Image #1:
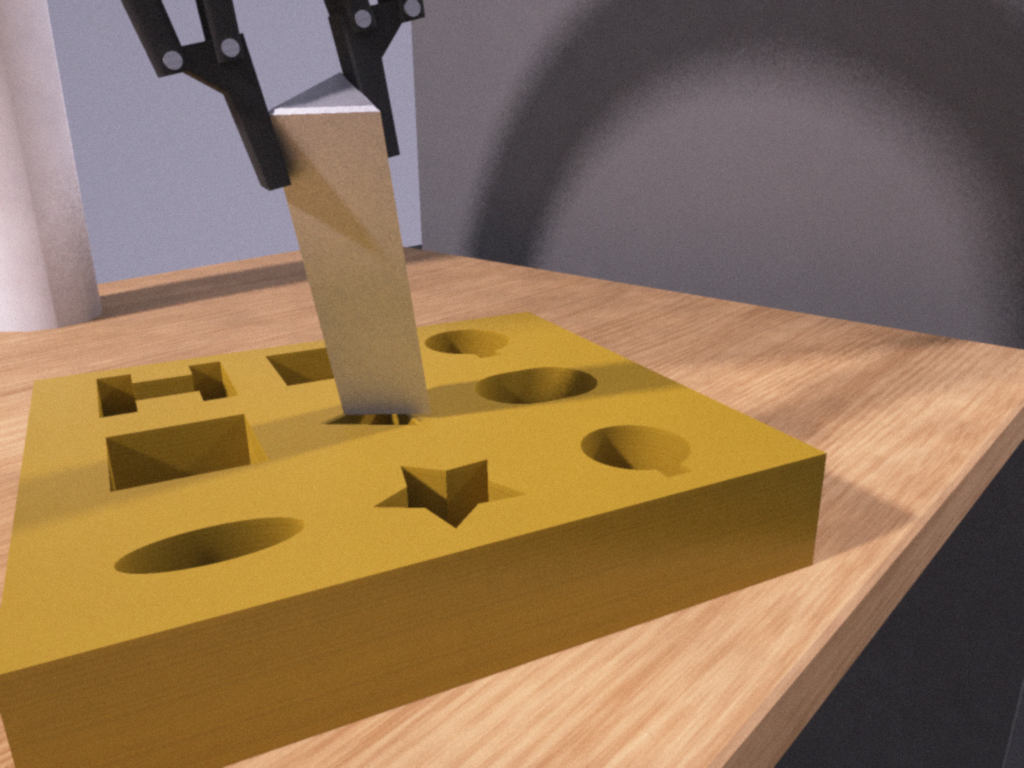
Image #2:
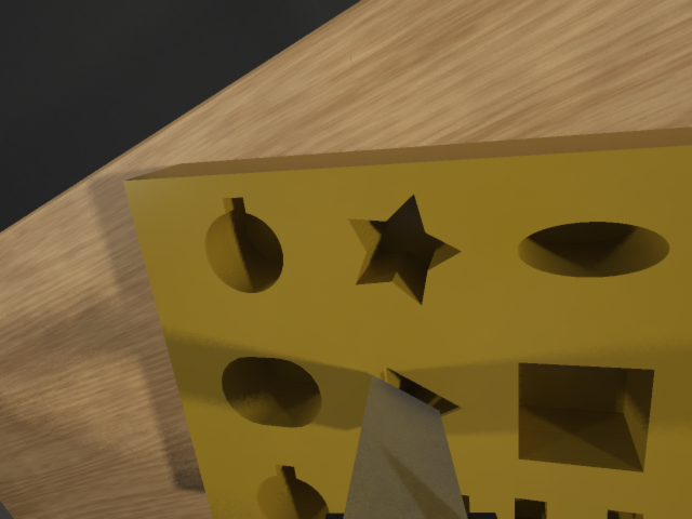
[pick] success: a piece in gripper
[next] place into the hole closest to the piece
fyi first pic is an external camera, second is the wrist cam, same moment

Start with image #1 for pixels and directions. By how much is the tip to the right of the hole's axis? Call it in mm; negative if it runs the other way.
6

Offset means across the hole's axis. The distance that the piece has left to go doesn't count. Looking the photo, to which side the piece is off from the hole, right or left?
Right

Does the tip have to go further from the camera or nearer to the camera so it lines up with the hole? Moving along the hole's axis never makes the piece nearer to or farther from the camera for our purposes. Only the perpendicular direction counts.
nearer

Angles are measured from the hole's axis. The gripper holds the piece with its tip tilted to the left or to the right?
The tip is tilted to the right.

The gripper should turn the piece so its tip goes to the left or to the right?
So the tip goes to the left.

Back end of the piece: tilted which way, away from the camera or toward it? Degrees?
Toward the camera, 22°

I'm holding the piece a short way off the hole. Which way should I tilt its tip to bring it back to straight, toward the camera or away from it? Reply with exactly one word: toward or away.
toward
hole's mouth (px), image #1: (376, 413)
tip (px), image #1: (391, 399)
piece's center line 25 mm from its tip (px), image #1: (381, 349)
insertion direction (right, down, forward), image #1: [0.01, 0.94, 0.34]
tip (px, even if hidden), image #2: (395, 410)
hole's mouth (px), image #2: (411, 404)
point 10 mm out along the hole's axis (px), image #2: (407, 418)
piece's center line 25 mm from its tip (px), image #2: (395, 431)
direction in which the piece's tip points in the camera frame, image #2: [0.08, -0.02, 1.00]
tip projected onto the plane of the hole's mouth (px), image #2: (397, 404)
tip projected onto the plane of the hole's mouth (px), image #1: (392, 410)
